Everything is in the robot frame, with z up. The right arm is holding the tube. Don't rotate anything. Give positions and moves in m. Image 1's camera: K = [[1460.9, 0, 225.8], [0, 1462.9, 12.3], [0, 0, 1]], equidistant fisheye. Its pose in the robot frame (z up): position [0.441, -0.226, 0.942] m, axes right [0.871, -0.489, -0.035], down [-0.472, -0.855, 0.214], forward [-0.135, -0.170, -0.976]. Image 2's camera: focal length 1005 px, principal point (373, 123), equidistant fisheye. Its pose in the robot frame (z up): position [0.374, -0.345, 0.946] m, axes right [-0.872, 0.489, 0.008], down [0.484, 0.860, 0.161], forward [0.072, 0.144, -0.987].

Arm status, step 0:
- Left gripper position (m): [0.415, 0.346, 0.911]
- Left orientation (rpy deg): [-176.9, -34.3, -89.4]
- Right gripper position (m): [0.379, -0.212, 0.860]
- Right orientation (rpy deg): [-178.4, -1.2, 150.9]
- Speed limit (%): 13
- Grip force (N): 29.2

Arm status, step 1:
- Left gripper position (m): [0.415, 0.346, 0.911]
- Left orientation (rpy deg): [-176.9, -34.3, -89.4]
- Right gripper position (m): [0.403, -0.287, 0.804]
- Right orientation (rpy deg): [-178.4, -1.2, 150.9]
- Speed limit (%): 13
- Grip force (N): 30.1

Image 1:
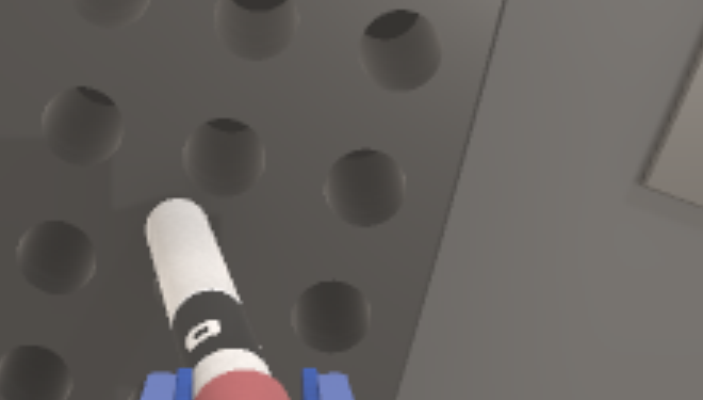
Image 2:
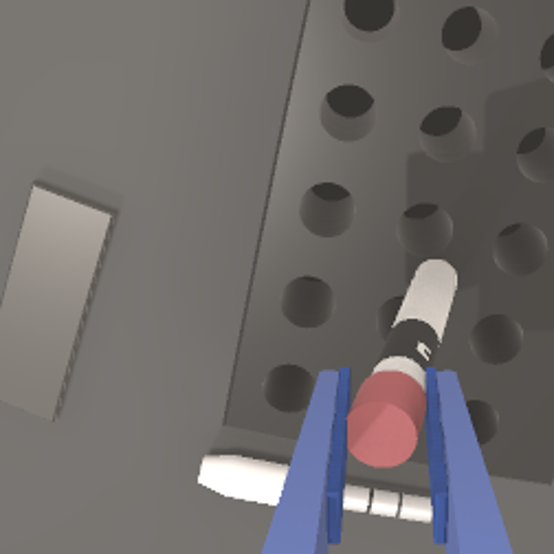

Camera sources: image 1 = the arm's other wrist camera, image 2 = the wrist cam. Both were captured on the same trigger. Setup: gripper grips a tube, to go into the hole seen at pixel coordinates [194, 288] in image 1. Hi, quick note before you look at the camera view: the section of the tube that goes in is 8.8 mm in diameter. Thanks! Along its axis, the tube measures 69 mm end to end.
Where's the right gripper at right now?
[0.403, -0.287, 0.804]
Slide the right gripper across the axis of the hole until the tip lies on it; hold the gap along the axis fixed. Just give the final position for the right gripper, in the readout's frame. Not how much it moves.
[0.400, -0.297, 0.804]
